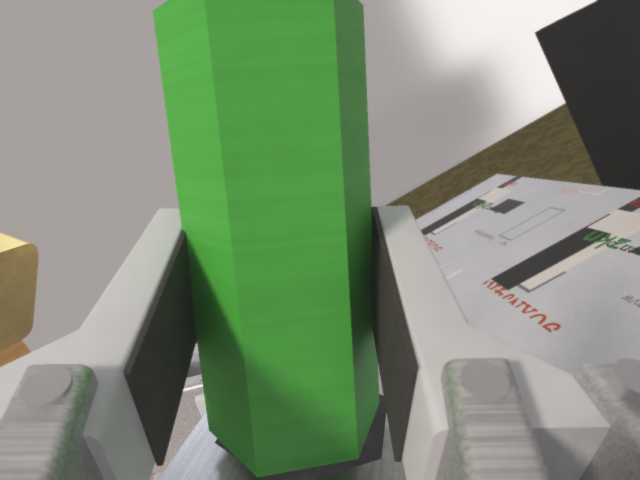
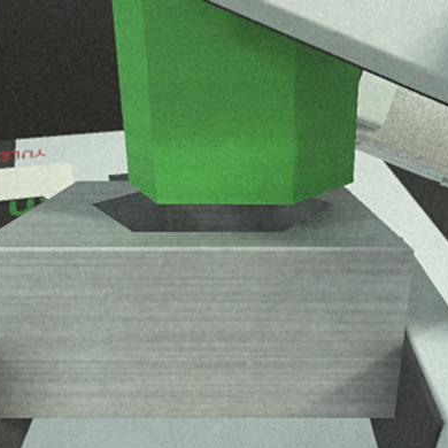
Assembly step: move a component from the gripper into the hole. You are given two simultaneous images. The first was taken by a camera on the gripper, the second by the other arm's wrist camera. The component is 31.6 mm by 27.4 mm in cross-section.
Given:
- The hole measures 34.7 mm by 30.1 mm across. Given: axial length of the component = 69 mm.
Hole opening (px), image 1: (305, 418)
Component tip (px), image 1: (296, 416)
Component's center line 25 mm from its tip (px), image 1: (285, 286)
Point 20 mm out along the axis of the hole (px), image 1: (297, 323)
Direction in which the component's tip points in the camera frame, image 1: [0.07, 0.97, 0.22]
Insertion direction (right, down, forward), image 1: [0.07, 0.97, 0.24]
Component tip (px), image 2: (238, 182)
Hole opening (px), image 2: (212, 204)
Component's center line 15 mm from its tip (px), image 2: (235, 67)
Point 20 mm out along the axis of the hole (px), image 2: (210, 52)
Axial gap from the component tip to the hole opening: 0.32 cm
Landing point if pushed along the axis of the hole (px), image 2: (237, 205)
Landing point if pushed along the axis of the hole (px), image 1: (298, 431)

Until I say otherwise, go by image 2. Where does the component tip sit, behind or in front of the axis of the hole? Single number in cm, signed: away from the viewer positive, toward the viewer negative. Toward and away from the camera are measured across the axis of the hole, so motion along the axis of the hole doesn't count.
-0.07

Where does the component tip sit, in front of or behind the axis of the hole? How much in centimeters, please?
0.07 cm in front

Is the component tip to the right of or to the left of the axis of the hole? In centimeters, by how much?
0.36 cm right

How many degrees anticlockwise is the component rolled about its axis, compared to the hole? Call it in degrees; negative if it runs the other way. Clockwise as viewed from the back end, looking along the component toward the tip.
-7

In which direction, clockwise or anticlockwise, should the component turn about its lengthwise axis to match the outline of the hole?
Anticlockwise
